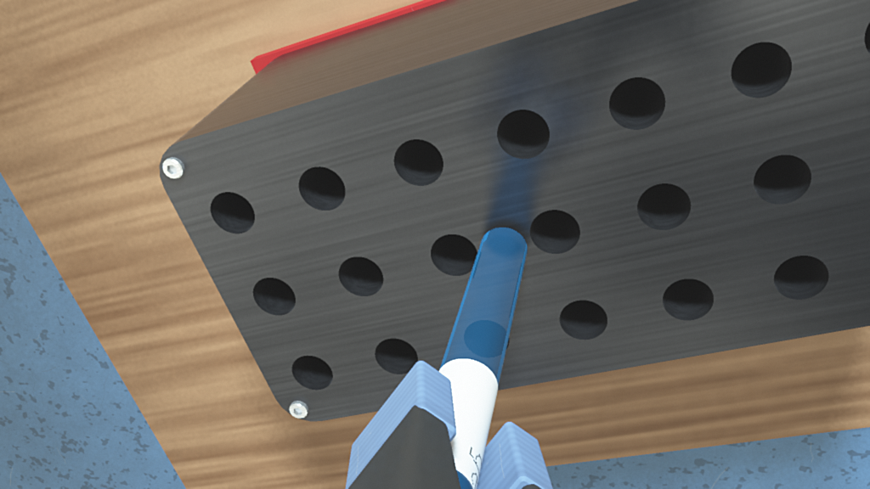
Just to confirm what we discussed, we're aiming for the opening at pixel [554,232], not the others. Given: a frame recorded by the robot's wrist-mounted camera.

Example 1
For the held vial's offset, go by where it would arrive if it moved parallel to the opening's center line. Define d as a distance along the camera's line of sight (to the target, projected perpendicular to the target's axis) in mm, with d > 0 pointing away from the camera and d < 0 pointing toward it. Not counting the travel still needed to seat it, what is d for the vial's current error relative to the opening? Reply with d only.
4.8
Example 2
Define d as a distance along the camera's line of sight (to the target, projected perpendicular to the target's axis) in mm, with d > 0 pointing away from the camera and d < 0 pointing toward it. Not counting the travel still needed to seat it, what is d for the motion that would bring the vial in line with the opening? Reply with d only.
-4.8
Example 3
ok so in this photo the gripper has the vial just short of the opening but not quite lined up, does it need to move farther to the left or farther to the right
farther to the right
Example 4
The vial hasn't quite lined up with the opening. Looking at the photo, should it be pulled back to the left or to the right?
It should be pulled back to the right.
